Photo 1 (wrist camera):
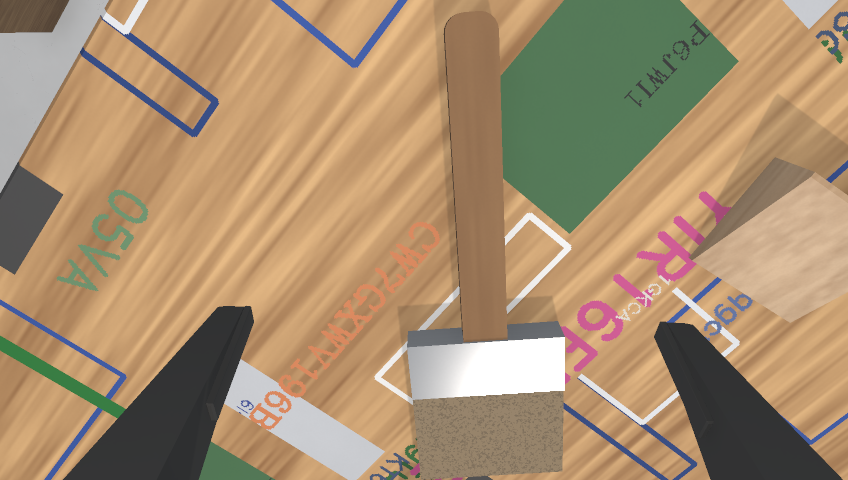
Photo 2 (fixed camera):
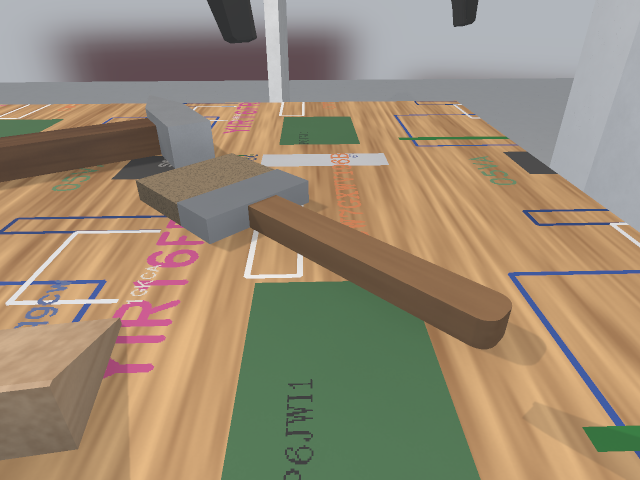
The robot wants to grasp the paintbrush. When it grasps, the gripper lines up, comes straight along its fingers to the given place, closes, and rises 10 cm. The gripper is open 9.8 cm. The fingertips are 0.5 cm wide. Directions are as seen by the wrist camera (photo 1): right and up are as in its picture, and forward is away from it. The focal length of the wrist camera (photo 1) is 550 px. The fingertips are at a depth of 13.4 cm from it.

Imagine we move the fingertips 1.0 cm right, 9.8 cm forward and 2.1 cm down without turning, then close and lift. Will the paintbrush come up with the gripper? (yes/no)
yes

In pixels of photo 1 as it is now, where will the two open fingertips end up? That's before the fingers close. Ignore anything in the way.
[349, 332] and [581, 341]

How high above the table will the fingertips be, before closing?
0.6 cm
